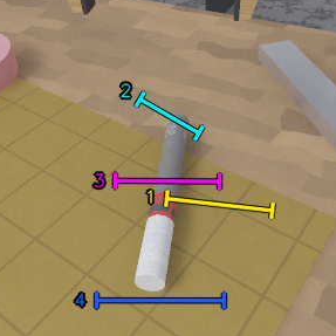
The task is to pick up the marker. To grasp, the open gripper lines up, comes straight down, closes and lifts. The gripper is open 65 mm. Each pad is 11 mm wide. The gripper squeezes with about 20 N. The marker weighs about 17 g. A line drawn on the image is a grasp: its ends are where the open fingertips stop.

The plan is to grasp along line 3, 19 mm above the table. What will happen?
The fingers miss it, and close on air.
